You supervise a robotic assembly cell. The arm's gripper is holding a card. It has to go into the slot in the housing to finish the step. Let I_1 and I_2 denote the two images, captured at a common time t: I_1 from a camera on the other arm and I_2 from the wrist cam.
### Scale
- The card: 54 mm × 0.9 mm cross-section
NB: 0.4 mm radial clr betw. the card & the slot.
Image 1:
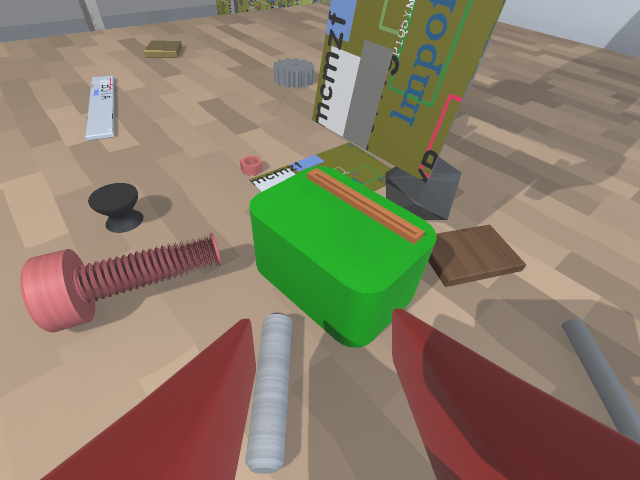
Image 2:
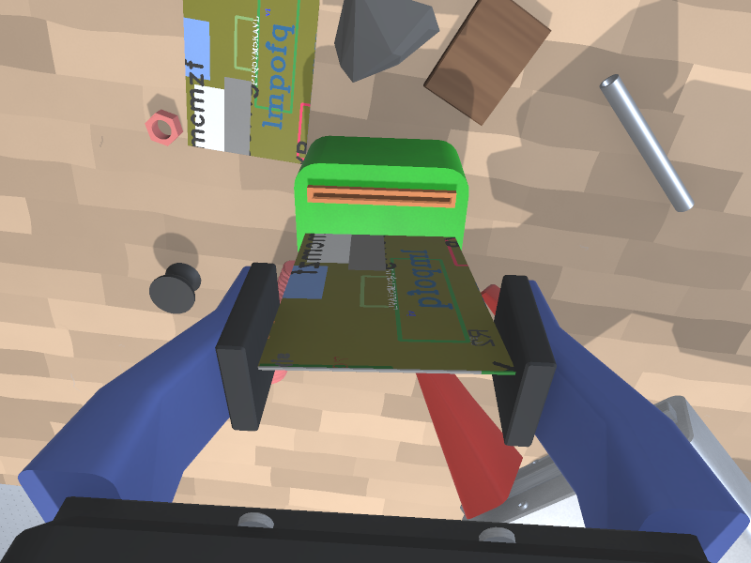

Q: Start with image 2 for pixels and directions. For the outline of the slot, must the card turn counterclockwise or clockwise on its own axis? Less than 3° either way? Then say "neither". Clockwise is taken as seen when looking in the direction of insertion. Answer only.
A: neither
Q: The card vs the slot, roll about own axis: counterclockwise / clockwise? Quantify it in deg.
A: 0°
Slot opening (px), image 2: (381, 197)
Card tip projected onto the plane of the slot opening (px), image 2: (381, 206)
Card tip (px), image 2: (380, 236)
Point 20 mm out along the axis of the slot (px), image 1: (367, 158)
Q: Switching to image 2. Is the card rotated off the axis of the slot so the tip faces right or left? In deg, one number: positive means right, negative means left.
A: -2
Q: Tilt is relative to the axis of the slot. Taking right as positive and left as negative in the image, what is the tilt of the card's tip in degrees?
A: -2°
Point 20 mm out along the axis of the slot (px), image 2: (380, 219)
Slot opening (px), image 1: (360, 199)
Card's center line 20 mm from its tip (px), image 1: (379, 92)
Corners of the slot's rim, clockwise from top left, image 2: (314, 193), (448, 198), (448, 202), (314, 197)
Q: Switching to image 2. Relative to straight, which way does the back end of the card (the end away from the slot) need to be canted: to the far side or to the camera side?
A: Far side
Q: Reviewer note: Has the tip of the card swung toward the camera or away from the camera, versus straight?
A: The tip has swung 8° away from the camera.
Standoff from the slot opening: 26.0 mm
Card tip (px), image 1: (364, 148)
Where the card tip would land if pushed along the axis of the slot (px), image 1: (355, 204)
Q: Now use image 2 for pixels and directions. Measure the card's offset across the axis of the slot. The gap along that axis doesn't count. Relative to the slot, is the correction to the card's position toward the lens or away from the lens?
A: Toward the lens
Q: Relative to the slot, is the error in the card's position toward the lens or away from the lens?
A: Away from the lens
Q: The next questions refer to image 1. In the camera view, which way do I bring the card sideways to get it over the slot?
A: To the right
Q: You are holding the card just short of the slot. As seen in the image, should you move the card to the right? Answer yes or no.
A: Yes
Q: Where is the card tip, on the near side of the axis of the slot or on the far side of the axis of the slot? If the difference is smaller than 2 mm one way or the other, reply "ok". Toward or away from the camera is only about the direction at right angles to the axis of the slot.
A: Near side
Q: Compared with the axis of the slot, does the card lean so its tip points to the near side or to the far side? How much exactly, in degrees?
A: 5° to the near side
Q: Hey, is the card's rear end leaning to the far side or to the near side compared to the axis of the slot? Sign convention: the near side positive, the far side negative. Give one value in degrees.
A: -5
